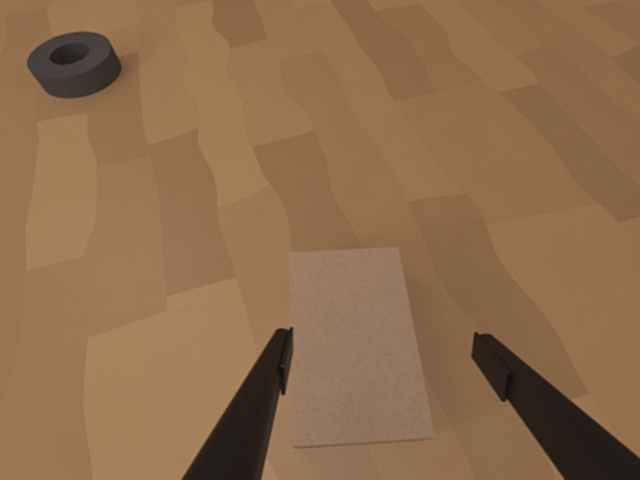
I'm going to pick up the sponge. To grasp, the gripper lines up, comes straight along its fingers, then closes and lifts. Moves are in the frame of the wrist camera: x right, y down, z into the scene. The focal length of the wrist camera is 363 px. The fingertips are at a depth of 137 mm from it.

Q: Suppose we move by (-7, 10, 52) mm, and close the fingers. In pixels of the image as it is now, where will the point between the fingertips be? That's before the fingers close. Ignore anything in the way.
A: (350, 333)

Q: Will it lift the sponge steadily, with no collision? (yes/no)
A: yes

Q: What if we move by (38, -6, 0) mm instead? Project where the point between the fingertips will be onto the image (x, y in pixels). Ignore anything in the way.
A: (484, 326)

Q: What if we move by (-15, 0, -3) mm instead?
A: (342, 344)

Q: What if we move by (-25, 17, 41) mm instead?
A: (317, 353)

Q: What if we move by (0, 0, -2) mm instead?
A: (383, 343)

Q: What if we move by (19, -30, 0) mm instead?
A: (431, 261)

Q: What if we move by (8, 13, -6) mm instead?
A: (407, 383)

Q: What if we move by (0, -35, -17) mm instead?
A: (391, 248)
